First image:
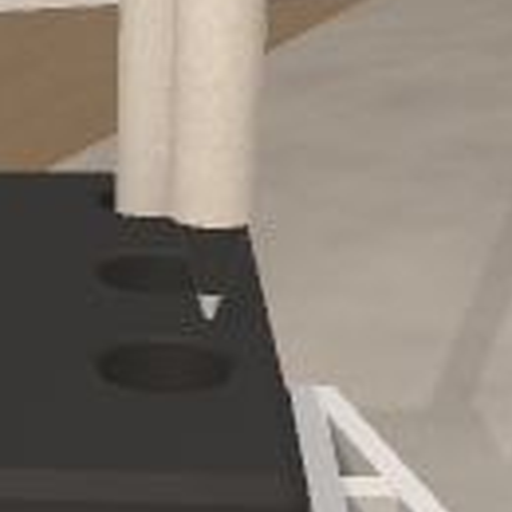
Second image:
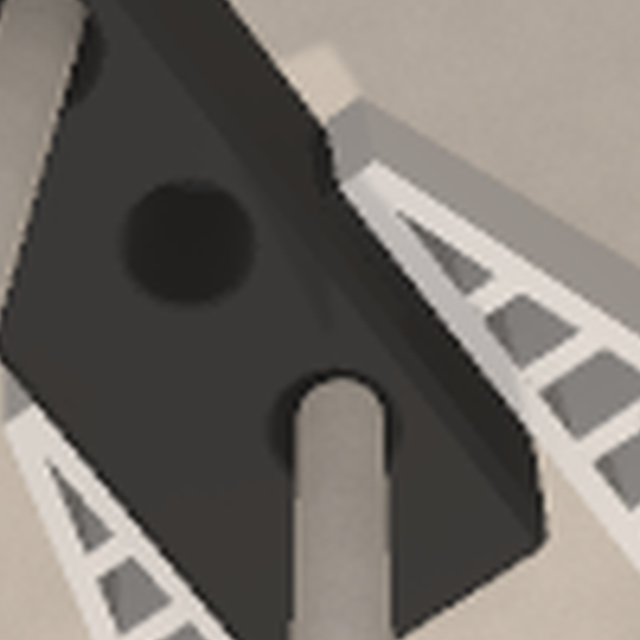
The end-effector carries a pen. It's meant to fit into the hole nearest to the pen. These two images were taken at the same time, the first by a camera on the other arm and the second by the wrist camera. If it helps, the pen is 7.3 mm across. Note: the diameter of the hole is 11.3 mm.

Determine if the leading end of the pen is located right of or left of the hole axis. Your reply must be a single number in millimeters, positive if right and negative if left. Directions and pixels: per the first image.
3.6
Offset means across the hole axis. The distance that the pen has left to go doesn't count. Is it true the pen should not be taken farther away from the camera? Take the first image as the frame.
Yes
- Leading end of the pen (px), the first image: [209, 316]
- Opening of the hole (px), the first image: [164, 362]
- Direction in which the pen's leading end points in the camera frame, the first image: [0.01, 0.95, 0.31]
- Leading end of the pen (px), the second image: [340, 380]
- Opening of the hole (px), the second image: [333, 430]
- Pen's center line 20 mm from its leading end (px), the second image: [341, 470]
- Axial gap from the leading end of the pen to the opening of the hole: 2.4 mm
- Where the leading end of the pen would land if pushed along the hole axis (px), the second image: [340, 370]
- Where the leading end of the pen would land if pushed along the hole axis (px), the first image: [208, 343]
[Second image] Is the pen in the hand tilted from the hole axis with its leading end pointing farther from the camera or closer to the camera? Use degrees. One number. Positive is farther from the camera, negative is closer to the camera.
0
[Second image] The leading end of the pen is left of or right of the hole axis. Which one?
Right
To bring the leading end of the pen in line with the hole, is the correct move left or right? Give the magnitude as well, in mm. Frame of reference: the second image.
0.6 mm left
